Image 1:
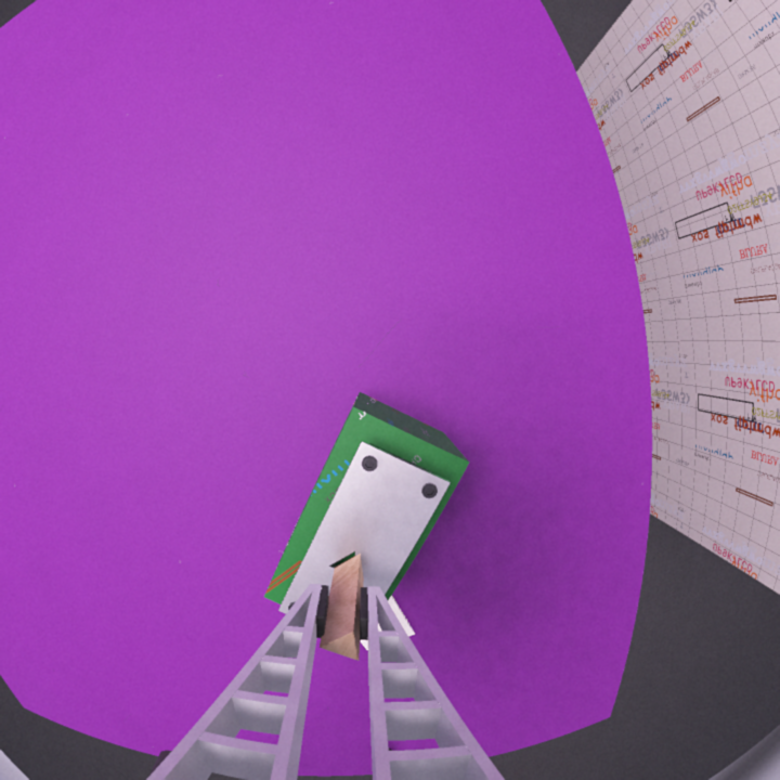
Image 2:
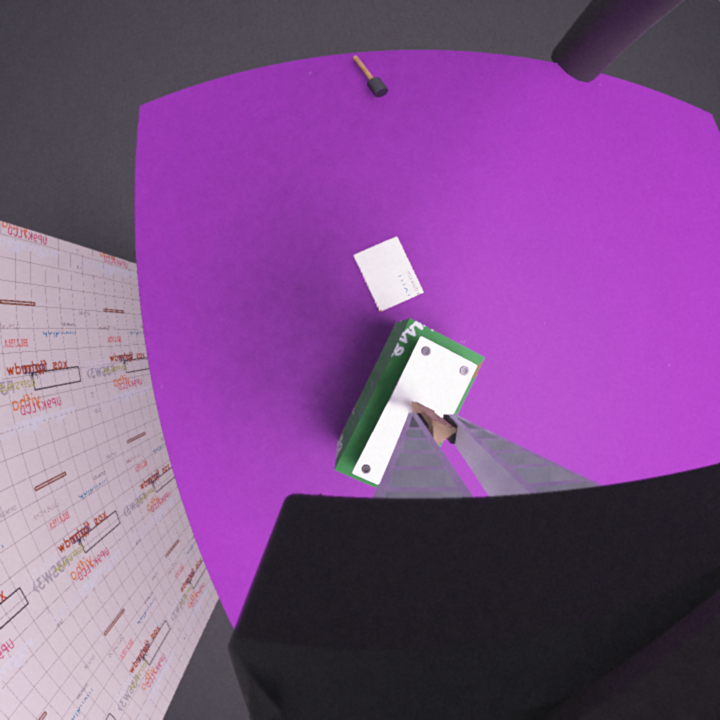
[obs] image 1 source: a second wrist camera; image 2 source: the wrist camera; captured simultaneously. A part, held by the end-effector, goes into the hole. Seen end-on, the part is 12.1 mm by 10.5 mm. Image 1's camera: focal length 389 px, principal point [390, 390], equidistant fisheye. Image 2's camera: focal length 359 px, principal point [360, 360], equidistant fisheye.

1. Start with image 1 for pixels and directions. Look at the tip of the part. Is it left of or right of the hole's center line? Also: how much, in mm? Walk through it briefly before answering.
Tip at [352, 567], hole at [347, 565]
Gap along the axis ≈ 0.2 mm
Pushed straight in, it lands at [352, 566]
Its miss has a component of 5.7 px right
Scale that way ≈ 2.66 px/mm
Offset = 5.7 / 2.66 = 2.1 mm
=> right, 2.1 mm

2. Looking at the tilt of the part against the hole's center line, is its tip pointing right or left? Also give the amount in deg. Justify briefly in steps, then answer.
Tip at [352, 567]
30 mm back along its center line: [347, 616]
If it were straight, that would be at [348, 615]
The difference has a component of 1.1 px left
At about 3.25 px/mm, that's 1.1 / 3.25 = 0.3 mm
Its tail end leans asin(0.3 / 30) = 1° that way, so its tip points right
=> right, 1°

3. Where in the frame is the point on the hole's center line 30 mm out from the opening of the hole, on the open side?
[341, 613]

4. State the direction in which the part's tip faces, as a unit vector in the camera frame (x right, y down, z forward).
[-0.03, -0.10, 0.99]

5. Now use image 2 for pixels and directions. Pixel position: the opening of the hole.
[422, 411]

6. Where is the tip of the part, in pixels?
[419, 410]

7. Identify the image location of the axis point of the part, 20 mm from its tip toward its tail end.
[427, 419]

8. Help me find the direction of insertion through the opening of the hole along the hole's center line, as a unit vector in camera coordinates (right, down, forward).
[-0.03, -0.07, 1.00]

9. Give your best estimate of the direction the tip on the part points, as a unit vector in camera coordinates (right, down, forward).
[-0.04, -0.06, 1.00]

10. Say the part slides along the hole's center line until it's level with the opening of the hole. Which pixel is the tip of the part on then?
[419, 410]
